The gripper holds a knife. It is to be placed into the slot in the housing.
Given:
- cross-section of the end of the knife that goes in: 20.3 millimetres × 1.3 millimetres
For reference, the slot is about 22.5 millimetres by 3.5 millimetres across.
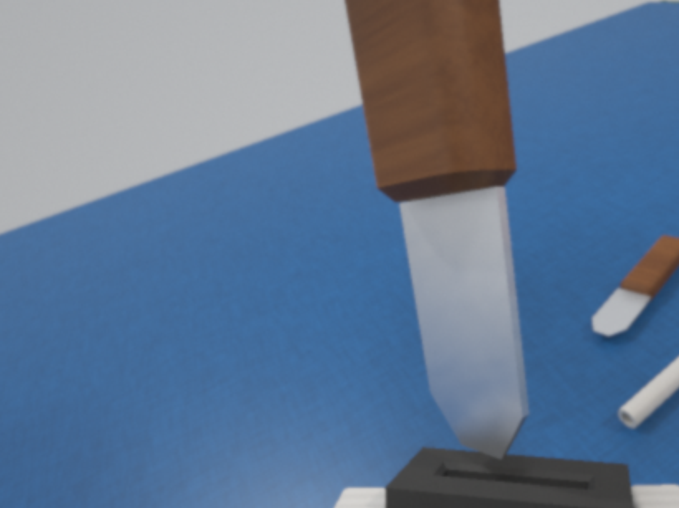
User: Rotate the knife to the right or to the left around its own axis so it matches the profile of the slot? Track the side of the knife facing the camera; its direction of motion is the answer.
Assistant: right

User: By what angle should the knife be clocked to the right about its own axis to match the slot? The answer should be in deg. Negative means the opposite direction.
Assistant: 34.4

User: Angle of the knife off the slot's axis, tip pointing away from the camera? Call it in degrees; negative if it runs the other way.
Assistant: 4.2

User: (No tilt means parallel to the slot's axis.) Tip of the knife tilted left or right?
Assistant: Right

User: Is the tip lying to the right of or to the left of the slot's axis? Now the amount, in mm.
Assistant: 5 mm left

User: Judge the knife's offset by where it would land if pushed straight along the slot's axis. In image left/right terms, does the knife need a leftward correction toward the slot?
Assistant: No

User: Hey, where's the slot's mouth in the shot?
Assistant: (514, 475)

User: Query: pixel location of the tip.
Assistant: (482, 451)

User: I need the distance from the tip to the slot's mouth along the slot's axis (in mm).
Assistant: 4

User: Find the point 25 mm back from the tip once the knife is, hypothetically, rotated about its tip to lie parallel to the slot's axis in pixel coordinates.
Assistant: (483, 286)

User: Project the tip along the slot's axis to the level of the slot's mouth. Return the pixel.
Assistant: (482, 473)

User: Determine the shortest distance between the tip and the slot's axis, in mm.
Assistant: 5

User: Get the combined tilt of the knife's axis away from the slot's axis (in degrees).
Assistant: 8.6
